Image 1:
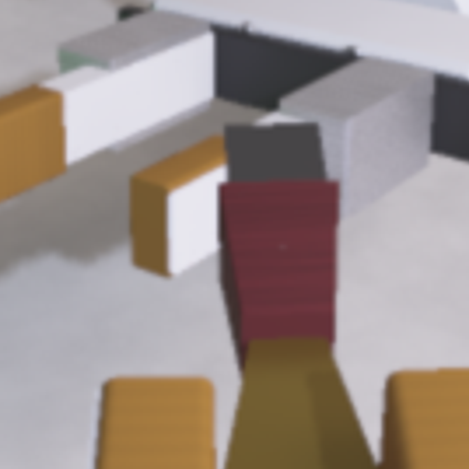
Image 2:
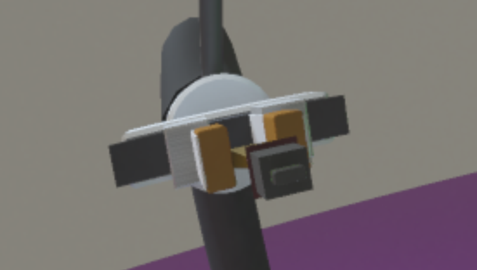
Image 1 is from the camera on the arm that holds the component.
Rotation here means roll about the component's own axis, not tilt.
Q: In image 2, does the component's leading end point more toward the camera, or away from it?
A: toward
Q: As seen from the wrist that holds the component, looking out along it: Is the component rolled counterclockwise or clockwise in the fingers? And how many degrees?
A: 0°
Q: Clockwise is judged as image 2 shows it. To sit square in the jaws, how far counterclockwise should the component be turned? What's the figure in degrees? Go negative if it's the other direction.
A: 0
